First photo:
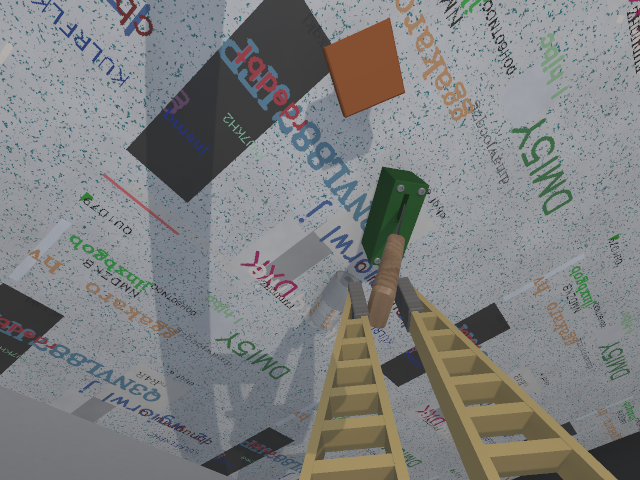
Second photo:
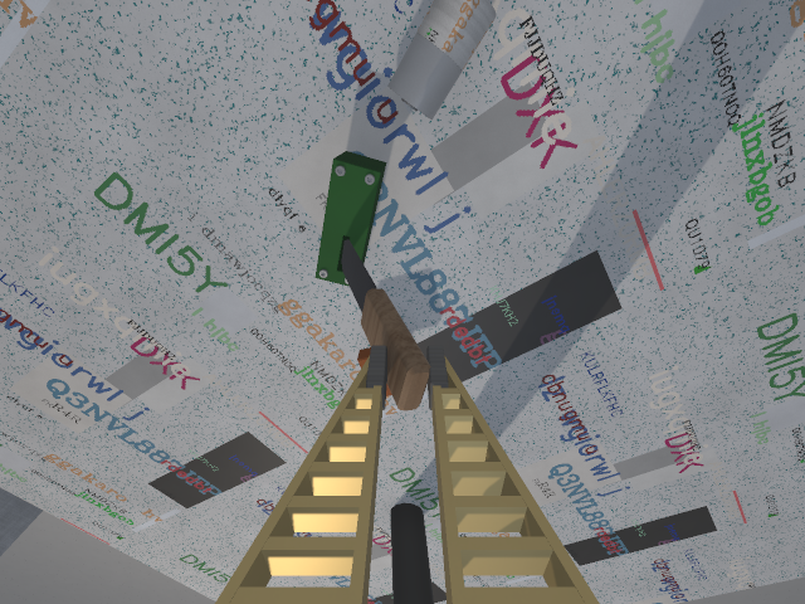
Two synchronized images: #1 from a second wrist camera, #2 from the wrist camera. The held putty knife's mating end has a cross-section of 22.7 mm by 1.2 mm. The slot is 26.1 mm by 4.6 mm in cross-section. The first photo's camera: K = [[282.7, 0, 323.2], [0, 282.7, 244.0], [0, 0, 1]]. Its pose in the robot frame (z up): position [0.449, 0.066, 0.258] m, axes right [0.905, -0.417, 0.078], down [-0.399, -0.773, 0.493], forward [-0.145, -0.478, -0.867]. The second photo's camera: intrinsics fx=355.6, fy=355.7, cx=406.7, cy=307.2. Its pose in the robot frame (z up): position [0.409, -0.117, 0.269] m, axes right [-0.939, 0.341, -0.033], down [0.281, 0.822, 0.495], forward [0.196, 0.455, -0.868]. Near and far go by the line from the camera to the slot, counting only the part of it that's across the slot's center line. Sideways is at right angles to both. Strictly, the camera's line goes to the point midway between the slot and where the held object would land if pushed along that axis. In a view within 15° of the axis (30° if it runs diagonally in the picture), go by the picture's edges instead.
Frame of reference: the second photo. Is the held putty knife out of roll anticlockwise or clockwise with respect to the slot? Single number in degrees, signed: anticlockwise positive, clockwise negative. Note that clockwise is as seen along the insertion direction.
2

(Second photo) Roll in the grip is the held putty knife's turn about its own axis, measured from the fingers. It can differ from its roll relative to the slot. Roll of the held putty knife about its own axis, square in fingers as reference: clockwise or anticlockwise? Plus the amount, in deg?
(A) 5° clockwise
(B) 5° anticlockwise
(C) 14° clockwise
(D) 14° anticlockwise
C

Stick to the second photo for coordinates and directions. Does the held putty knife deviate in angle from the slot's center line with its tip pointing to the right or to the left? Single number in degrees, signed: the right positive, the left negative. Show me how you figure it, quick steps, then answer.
Tip at [343, 251]
50 mm back along its center line: [362, 288]
If it were straight, that would be at [325, 283]
The difference has a component of 34.4 px to the right
At about 1.84 px/mm, that's 34.4 / 1.84 = 18.7 mm
Its rear end leans asin(18.7 / 50) = 22° that way, so its tip points to the left
=> -22

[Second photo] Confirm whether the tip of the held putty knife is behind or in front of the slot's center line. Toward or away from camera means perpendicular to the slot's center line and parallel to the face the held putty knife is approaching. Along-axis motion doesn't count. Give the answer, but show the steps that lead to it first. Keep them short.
The second photo: tip at [343, 251], slot at [343, 254]
The first photo: tip at [402, 213], slot at [402, 209]
Let g be the gap along the axis, d the offset away from the second photo's camera, and s the offset to the right in the second photo
s ≈ -0.9 mm
In the second photo it looks -1.9 mm out along the axis: 0.41 g + 0.91 d = -1.9
In the first photo it looks 3.1 mm out along the axis: 0.5 g - 0.33 d - 0.8 s = 3.1
Solving: g = 2.6 mm, d = -3.3 mm
=> In front
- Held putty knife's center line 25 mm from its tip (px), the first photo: [399, 224]
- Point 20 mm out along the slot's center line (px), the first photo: [410, 218]
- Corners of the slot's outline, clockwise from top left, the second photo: [343, 235], [350, 237], [343, 272], [336, 270]
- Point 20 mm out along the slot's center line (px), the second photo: [337, 265]
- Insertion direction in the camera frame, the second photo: [0.03, -0.49, 0.87]
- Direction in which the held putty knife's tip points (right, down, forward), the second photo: [-0.35, -0.54, 0.77]
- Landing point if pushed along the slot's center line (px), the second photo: [344, 249]
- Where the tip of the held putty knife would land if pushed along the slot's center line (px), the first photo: [401, 212]
